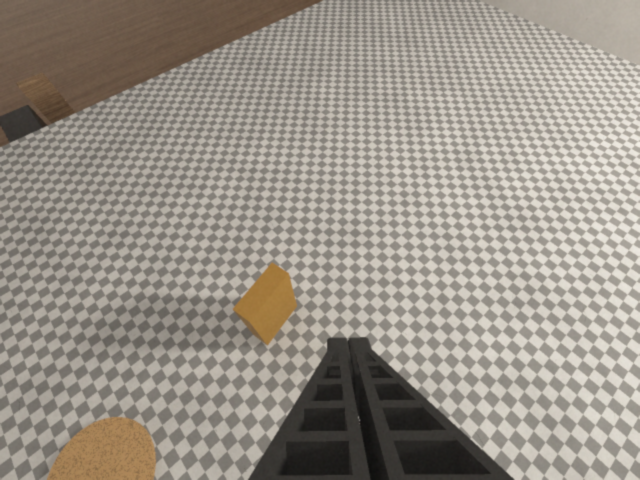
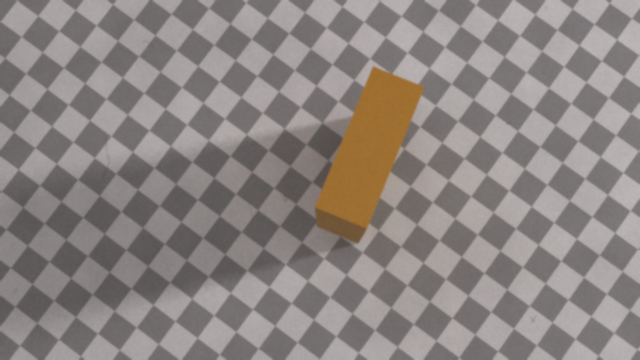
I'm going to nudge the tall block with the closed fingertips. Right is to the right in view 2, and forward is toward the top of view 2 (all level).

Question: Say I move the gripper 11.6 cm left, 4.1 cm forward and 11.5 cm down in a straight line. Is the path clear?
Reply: No.
